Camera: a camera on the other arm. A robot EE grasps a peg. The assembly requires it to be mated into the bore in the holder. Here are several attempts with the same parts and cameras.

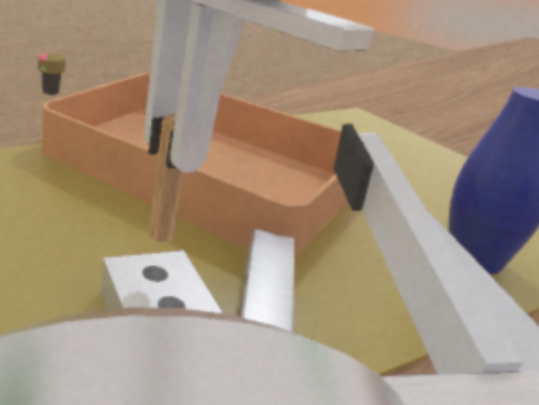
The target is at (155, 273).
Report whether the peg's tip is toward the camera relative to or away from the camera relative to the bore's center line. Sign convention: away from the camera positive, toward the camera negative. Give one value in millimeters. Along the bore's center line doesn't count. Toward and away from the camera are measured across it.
-0.3
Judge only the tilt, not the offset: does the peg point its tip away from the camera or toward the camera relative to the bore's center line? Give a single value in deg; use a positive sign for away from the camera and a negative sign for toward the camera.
0
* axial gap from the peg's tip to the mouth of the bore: 18.3 mm

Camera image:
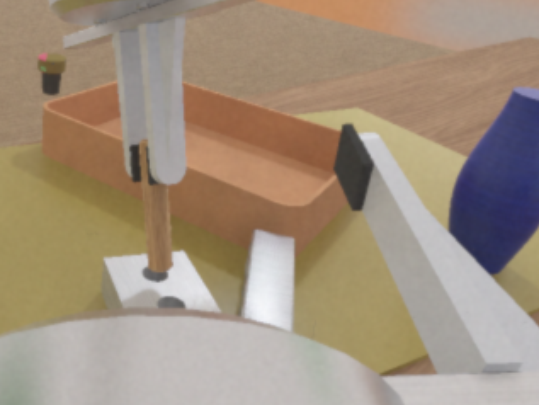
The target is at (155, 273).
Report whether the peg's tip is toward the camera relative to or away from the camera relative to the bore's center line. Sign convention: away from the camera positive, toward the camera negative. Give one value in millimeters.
-8.2
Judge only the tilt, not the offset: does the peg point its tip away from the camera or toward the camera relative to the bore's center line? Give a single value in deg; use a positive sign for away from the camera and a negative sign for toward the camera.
-19
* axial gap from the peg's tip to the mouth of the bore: 8.5 mm

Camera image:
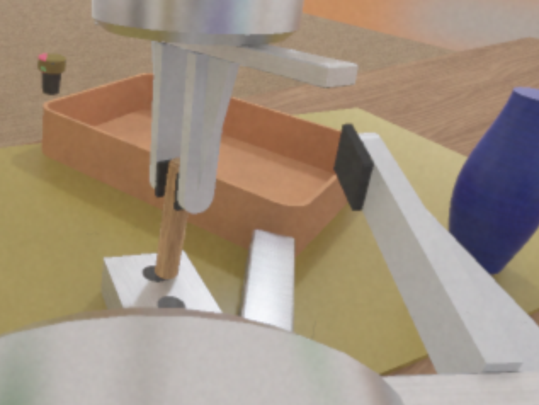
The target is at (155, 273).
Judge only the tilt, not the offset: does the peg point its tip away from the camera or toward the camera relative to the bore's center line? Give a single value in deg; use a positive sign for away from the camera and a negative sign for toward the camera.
0
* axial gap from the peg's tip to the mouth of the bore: 0.6 mm

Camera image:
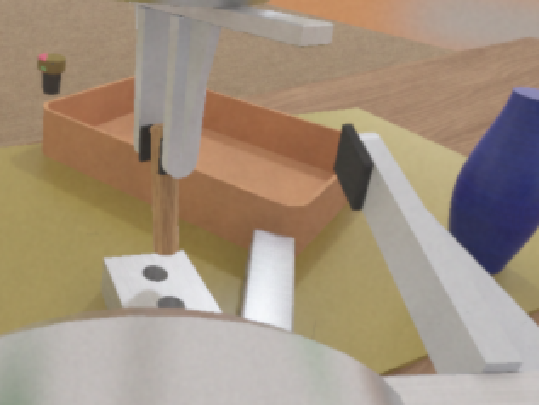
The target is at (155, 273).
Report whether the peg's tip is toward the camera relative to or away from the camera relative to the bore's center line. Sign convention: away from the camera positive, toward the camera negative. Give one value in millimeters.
-3.6
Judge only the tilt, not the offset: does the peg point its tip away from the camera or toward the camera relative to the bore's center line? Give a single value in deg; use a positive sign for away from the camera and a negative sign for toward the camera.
-14
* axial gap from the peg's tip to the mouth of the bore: 13.5 mm

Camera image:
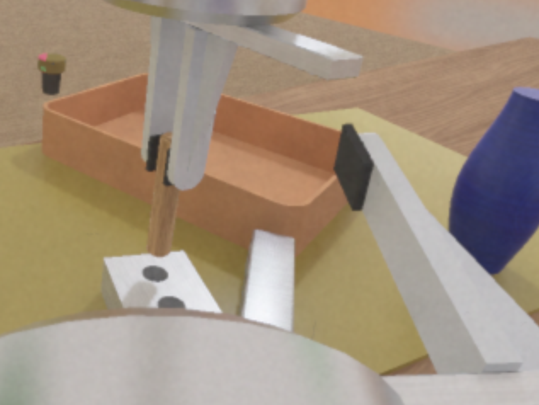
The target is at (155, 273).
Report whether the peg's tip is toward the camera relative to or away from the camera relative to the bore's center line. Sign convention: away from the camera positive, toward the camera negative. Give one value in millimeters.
0.0
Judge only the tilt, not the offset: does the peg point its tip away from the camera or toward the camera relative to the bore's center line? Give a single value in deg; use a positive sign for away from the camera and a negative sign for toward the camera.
0
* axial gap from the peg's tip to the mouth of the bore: 10.8 mm
